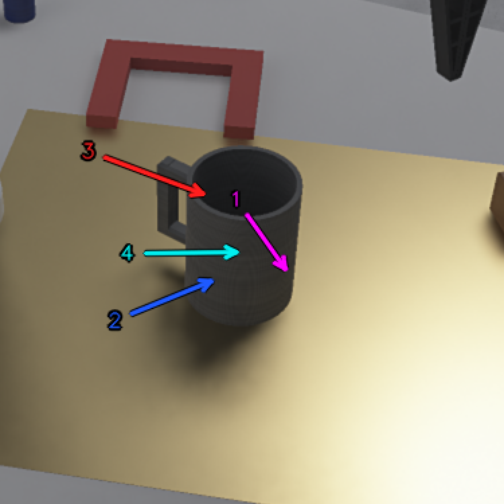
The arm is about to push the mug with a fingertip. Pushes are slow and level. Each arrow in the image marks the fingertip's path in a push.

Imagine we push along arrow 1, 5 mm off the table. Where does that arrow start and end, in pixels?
From (247, 215) to (285, 268)

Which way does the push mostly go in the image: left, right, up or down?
down

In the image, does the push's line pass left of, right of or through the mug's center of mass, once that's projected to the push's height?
Right of it

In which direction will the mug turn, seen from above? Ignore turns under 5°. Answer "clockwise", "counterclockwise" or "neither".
clockwise
